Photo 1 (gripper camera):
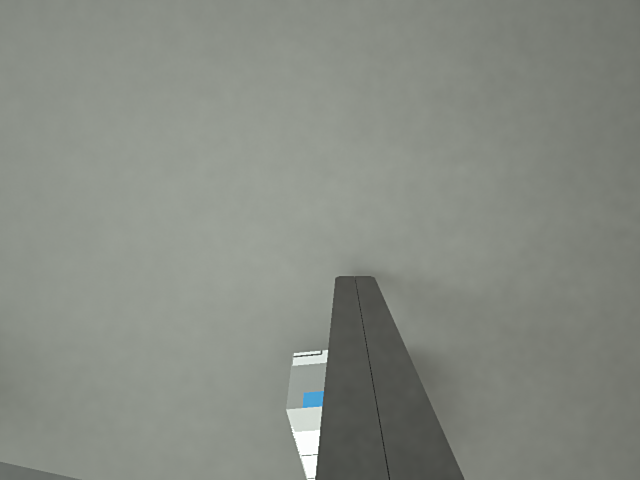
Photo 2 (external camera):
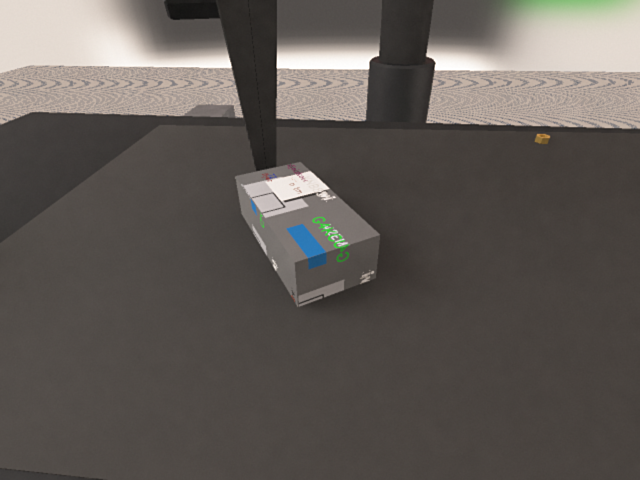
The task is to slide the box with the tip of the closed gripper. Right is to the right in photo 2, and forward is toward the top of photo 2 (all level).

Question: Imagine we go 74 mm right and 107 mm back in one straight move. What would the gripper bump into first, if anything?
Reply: The box
